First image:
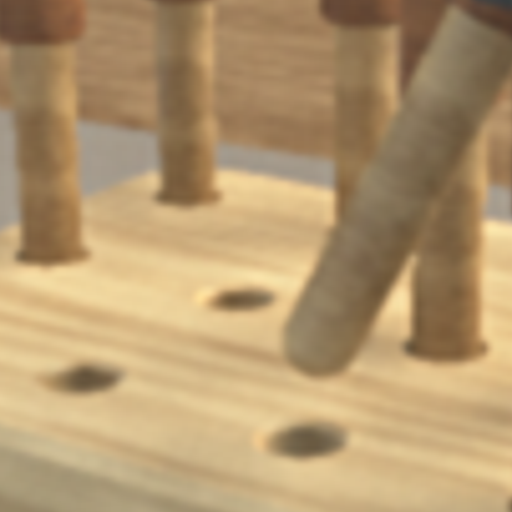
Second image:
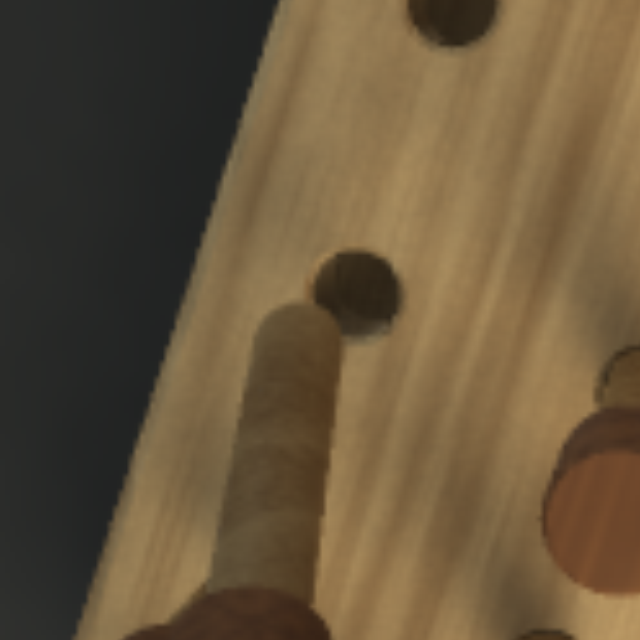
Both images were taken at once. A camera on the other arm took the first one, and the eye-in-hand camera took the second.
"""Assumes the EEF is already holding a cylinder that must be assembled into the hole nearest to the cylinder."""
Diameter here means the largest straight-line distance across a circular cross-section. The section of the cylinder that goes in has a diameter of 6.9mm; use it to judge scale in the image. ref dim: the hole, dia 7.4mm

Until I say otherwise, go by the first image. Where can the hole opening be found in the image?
(302, 437)
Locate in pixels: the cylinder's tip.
(303, 371)
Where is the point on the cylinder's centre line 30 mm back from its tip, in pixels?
(467, 67)
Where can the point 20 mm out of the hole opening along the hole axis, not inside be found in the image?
(300, 226)
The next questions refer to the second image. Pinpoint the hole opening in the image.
(355, 294)
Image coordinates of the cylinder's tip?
(302, 320)
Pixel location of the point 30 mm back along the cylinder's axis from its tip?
(260, 590)
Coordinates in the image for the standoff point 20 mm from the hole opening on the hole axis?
(298, 339)
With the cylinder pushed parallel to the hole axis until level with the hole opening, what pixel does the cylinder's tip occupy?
(323, 304)
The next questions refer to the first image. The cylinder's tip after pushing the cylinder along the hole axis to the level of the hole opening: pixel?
(303, 451)
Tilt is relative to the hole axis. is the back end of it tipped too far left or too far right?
right
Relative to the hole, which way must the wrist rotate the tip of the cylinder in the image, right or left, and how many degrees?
Right, 26.3 degrees
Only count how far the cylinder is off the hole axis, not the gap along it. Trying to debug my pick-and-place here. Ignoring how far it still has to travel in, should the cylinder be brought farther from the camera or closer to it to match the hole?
Farther
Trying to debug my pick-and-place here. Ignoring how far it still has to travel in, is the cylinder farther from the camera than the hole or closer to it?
Closer
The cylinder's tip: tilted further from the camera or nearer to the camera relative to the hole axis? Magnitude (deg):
further, 0.2 degrees
